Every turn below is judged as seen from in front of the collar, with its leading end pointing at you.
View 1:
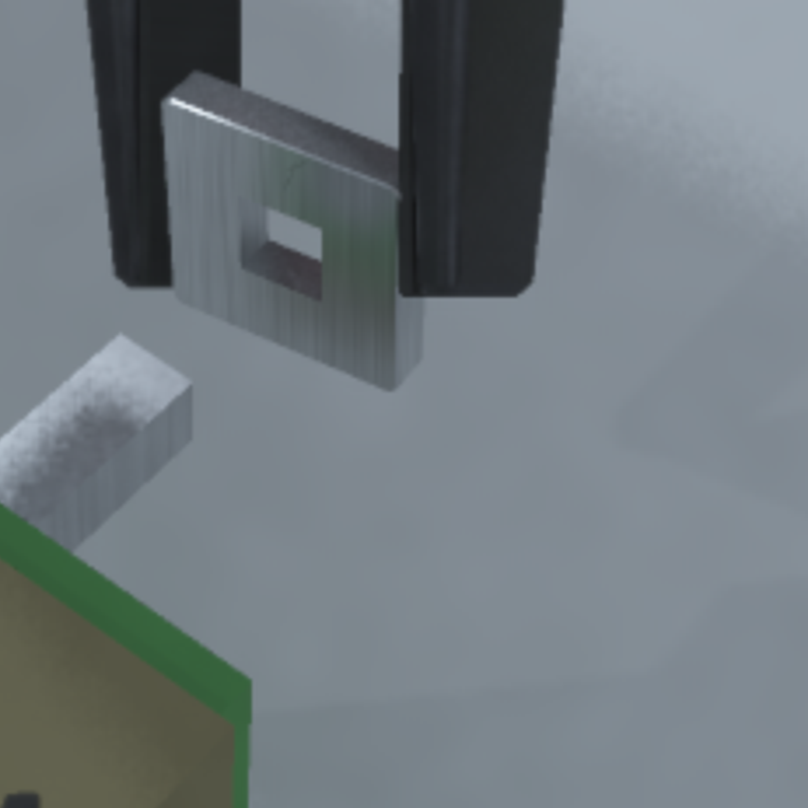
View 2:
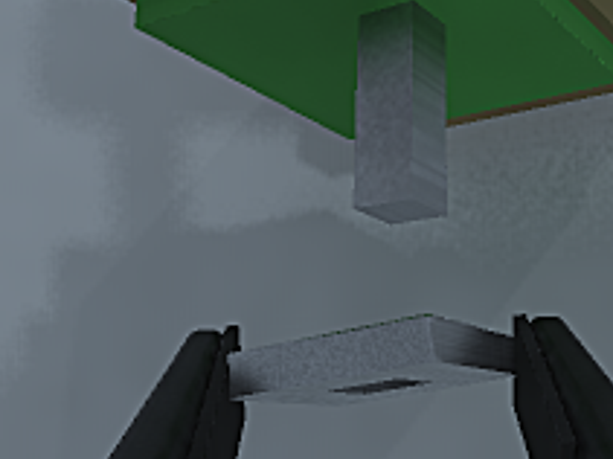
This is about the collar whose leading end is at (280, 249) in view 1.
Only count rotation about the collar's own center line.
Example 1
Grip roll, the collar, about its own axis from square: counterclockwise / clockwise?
clockwise
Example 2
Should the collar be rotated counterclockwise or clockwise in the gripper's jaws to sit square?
counterclockwise
